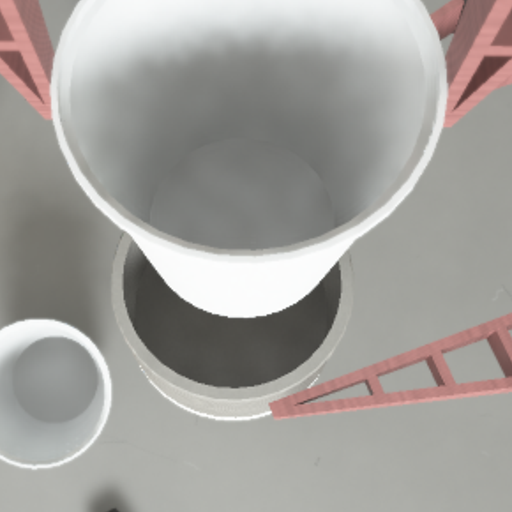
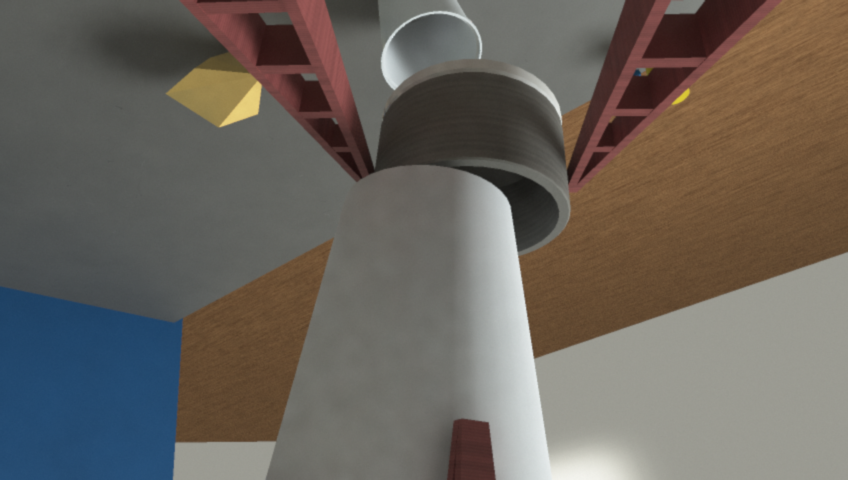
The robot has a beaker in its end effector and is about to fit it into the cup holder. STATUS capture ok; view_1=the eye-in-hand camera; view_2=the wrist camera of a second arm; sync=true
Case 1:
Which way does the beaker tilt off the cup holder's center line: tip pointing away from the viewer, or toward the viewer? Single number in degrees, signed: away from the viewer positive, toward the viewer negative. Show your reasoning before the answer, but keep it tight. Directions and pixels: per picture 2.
If it were straight, the beaker would be seen about 59° from end-on
It's seen about 59° from end-on
Its back end leans 59 - 59 = 0°
=> 0

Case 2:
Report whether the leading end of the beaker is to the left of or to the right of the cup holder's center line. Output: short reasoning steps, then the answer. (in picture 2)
Tip at (427, 215), cup holder at (467, 220)
Gap along the axis ≈ 2.4 mm
Pushed straight in, it lands at (427, 207)
Its miss has a component of 40.6 px to the left
Scale that way ≈ 3.82 px/mm
Offset = 40.6 / 3.82 = 10.6 mm
=> Left

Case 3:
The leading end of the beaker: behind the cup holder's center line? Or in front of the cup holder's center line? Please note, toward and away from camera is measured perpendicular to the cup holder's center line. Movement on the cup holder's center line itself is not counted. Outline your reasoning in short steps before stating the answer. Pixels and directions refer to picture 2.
Picture 2: tip at (427, 215), cup holder at (467, 220)
Picture 1: tip at (240, 223), cup holder at (230, 278)
Let g be the gap along the axis, d the offset away from picture 2's camera, and s the offset to the right in picture 2
s ≈ -10.6 mm
In picture 2 it looks -1.1 mm out along the axis: 0.86 g + 0.51 d + 0.03 s = -1.1
In picture 1 it looks 2.2 mm across the axis (right is positive): -0.95 d + 0.3 s = 2.2
Solving: g = 2.4 mm, d = -5.7 mm
=> In front
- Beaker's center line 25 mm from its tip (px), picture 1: (241, 178)
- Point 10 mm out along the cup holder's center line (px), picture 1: (230, 264)
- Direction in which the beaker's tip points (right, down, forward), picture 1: [0.10, 0.35, 0.93]
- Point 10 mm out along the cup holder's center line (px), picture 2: (466, 253)
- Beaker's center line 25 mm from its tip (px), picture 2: (421, 308)
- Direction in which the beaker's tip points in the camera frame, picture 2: [0.06, -0.88, 0.46]
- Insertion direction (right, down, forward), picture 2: [0.06, -0.88, 0.47]
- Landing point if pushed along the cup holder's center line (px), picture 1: (240, 226)
